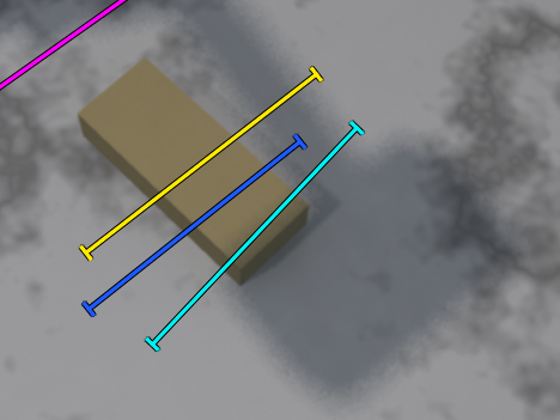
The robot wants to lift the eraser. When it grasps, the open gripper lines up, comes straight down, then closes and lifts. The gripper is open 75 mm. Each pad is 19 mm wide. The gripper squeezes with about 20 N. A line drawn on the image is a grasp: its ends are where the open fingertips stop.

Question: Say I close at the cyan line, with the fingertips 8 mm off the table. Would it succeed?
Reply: Yes.
